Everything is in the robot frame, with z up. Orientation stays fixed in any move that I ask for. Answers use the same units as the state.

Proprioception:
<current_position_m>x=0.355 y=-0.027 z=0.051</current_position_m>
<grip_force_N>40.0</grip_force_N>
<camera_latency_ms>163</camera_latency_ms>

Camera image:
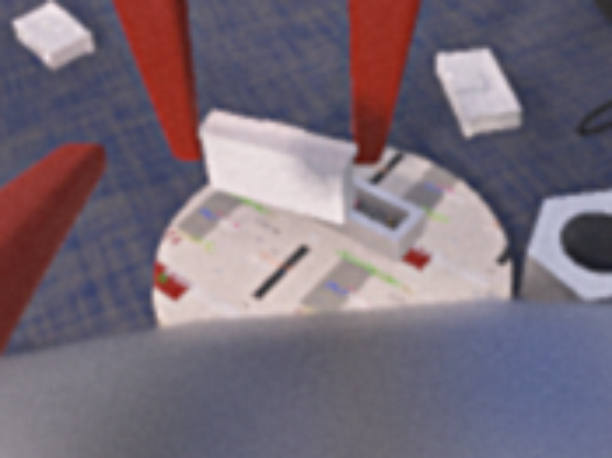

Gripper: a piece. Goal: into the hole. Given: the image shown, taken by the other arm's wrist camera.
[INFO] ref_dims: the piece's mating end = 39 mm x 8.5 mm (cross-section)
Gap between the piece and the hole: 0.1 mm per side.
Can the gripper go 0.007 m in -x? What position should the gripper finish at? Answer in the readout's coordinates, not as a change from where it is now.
x=0.348 y=-0.027 z=0.051
